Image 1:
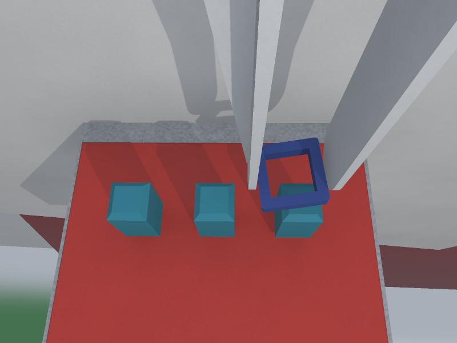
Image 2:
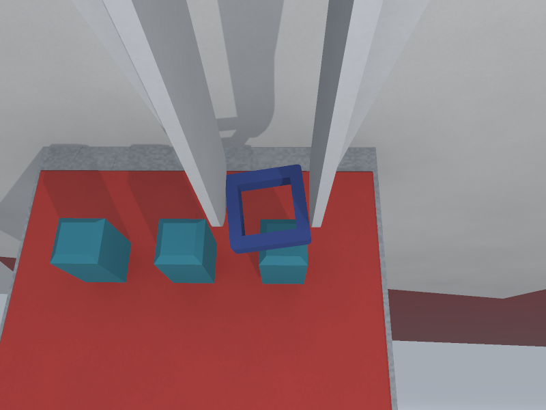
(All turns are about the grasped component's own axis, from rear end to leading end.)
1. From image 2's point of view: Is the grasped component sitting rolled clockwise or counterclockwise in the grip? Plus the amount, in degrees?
Counterclockwise, 7°

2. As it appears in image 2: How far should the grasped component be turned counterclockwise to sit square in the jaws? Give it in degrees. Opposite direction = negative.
-7

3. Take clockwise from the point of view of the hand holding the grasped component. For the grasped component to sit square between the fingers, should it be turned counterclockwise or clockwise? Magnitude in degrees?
Clockwise, 7°

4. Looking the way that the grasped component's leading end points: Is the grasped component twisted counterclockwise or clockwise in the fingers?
Counterclockwise
